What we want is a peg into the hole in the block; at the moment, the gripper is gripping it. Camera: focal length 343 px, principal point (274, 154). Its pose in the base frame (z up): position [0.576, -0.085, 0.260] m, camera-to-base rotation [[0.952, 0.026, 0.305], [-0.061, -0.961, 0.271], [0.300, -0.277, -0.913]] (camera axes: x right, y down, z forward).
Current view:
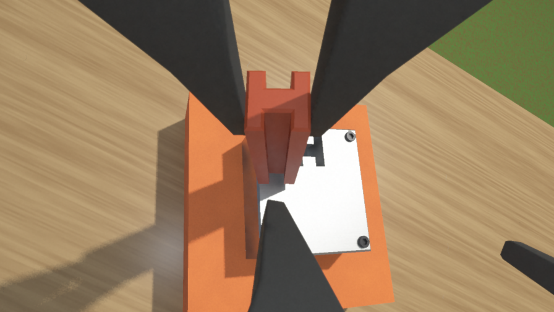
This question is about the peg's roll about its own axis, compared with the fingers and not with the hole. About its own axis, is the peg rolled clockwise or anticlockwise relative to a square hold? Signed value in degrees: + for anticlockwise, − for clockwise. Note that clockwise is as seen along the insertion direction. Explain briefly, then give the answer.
Across its tip, its midline runs from (260, 166) to (292, 167)
Square in the fingers, that would run from (260, 166) to (292, 167)
So it's rolled about 0°
Final answer: 0
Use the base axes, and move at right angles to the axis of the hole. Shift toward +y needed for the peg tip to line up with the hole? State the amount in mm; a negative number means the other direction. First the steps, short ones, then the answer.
Move to the right ≈ 20.6 mm, along [1.00, -0.06, 0.00]
Move toward the bottom of the picture ≈ -12.5 mm, along [-0.06, -1.00, 0.00]
y: 20.6 × -0.06 + -12.5 × -1.0 = 11.3 mm
Final answer: +11.3
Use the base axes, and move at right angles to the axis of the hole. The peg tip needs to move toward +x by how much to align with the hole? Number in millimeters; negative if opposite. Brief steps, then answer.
Move to the right ≈ 20.6 mm, along [1.00, -0.06, 0.00]
Move toward the bottom of the picture ≈ -12.5 mm, along [-0.06, -1.00, 0.00]
x: 20.6 × 1.0 + -12.5 × -0.06 = 21.4 mm
Final answer: +21.4
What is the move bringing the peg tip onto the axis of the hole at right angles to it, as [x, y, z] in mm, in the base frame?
[21.3, 11.2, 0.0]
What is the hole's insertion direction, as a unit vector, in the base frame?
[0.00, 0.00, -1.00]
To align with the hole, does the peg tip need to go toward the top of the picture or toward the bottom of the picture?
up
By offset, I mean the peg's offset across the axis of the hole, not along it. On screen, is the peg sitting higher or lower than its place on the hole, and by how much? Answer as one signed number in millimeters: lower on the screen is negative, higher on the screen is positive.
-12.5 mm
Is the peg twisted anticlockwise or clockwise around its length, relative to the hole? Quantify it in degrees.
clockwise, 5°
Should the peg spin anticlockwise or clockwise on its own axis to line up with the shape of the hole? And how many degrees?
anticlockwise, 5°
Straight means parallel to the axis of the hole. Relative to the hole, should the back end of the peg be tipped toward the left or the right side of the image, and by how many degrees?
Toward the right side, 18 degrees
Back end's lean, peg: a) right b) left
b
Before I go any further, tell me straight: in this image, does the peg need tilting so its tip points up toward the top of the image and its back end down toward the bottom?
No
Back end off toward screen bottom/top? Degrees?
Toward screen bottom, 2°
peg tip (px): (276, 166)
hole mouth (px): (308, 150)
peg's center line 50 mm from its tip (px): (277, 139)
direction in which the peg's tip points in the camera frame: [0.00, 0.26, 0.97]
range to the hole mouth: 20.3 cm
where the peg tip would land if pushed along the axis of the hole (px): (274, 168)
